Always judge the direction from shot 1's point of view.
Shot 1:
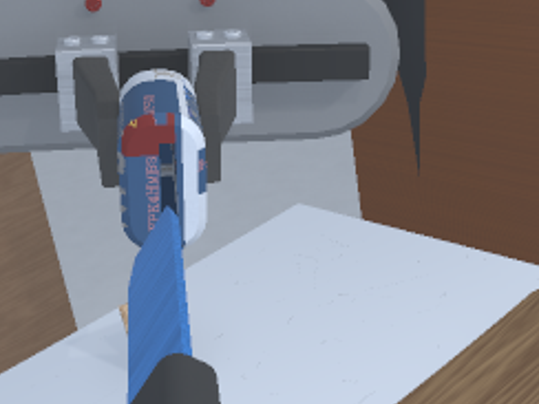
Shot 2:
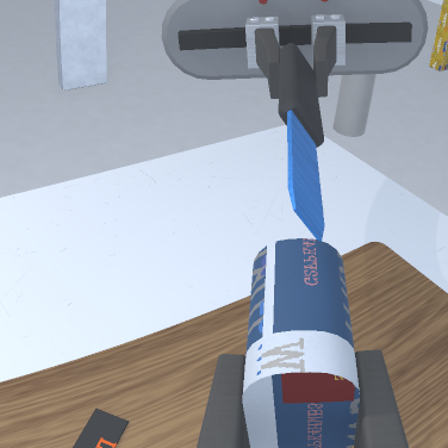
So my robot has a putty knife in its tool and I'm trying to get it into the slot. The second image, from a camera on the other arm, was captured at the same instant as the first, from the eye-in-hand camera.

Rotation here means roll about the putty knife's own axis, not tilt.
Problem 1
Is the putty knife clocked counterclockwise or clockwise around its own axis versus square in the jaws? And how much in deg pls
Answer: 31 degrees clockwise
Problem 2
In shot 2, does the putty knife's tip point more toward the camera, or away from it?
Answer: Toward
